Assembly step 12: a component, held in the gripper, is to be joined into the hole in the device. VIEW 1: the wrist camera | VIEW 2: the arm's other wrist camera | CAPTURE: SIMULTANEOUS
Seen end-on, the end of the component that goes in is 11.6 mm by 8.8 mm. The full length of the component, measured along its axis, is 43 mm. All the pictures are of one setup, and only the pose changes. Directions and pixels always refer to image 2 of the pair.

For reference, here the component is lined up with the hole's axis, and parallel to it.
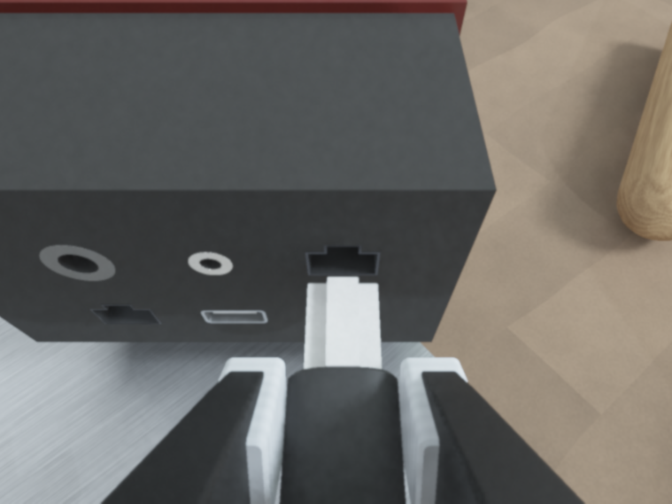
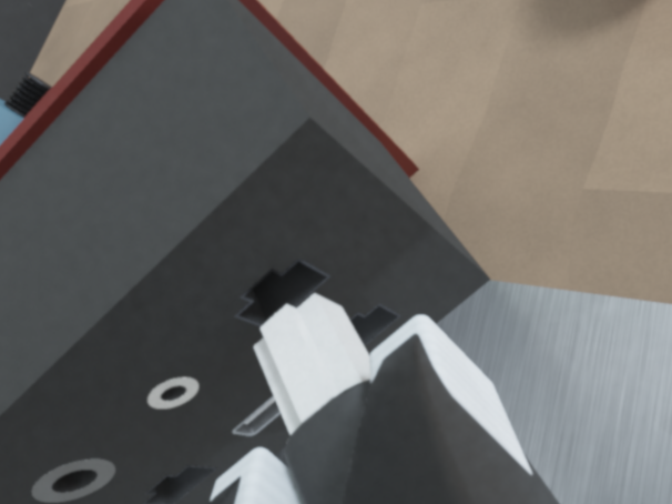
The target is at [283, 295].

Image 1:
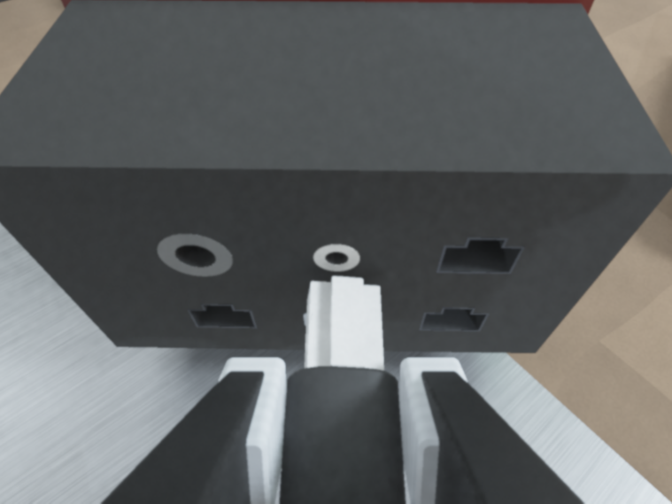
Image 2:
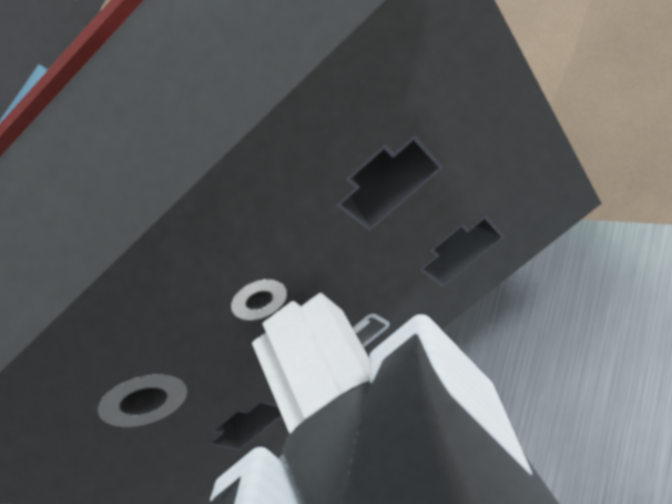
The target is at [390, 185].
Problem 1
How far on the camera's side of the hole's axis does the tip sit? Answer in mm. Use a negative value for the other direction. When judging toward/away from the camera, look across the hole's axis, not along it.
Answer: -12.3

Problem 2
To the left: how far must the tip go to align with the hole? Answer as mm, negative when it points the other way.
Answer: -19.9

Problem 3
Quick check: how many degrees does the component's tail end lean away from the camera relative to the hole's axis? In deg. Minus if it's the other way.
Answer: +3

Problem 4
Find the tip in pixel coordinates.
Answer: [297, 325]

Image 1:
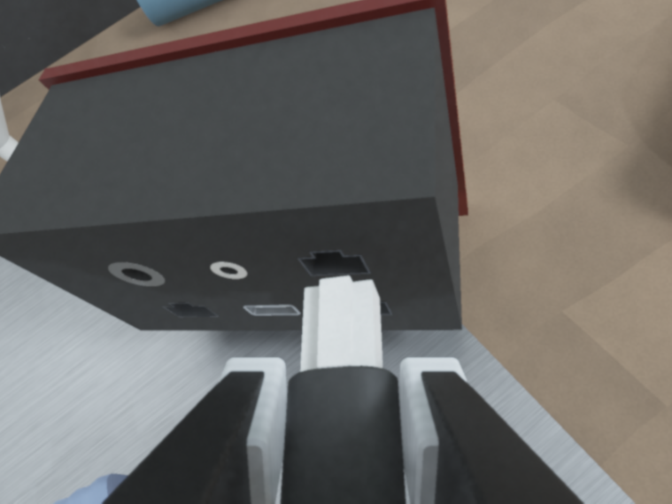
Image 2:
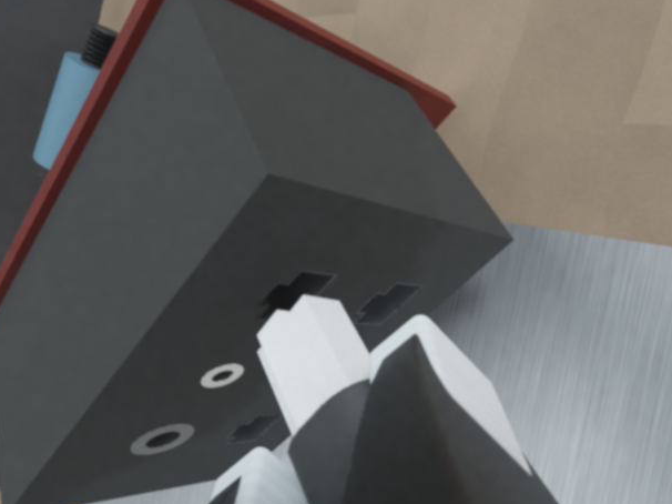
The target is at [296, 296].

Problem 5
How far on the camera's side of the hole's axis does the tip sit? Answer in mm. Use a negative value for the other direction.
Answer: +8.6

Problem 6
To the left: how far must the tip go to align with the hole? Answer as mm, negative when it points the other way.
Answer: -1.4

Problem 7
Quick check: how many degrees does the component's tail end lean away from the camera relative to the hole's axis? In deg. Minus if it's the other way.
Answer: -6

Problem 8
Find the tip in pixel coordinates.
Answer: [297, 325]

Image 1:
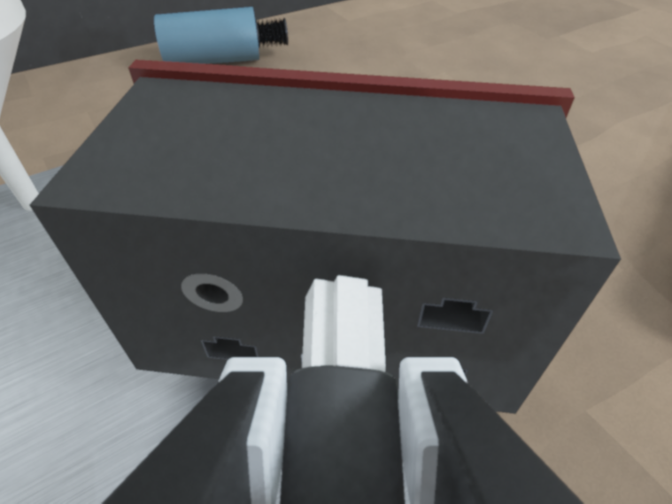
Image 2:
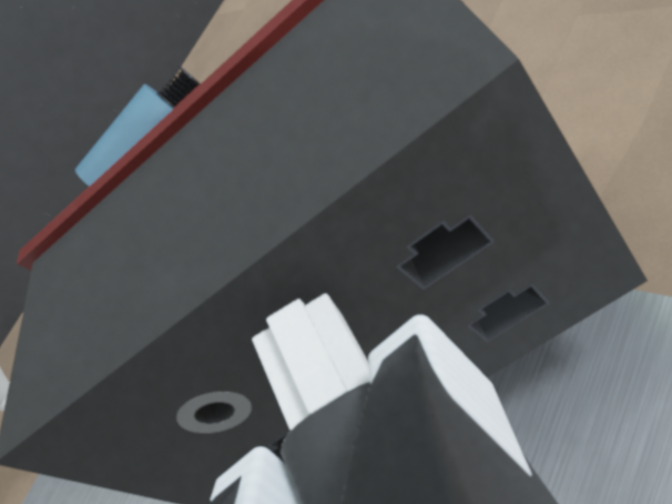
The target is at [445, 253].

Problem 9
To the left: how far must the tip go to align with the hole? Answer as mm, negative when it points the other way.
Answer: -23.3

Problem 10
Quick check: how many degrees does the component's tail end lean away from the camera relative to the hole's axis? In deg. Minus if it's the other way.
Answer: +6

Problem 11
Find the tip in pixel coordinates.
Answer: [297, 325]

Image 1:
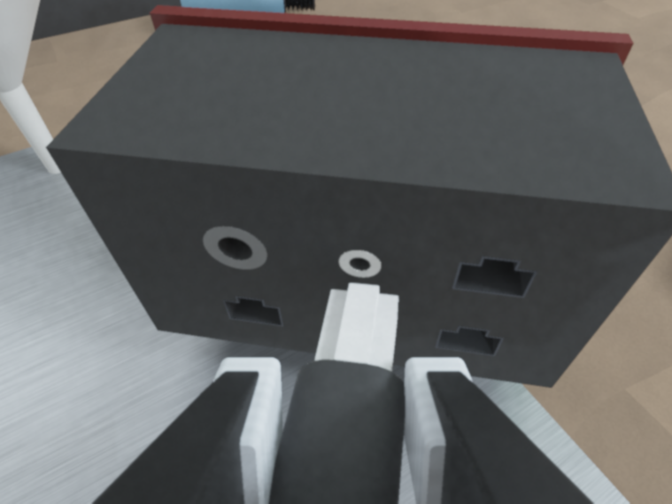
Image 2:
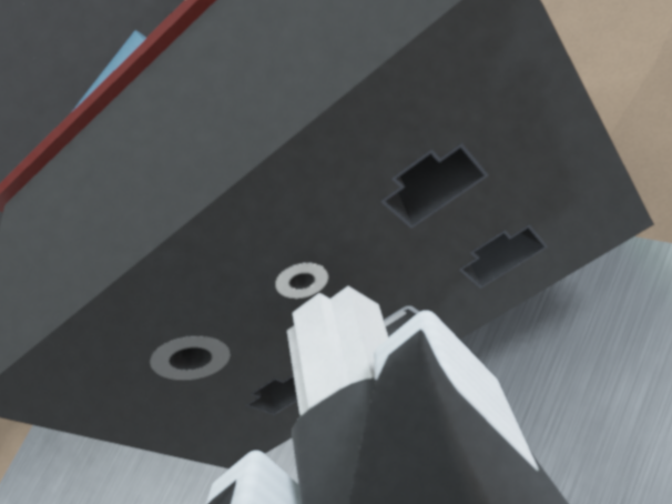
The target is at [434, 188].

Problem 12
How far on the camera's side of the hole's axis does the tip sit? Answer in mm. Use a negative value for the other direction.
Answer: -10.7

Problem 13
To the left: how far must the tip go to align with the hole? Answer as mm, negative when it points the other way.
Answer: -19.4

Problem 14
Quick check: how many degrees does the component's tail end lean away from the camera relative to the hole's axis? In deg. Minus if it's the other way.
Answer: -3

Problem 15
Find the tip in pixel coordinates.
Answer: [332, 316]
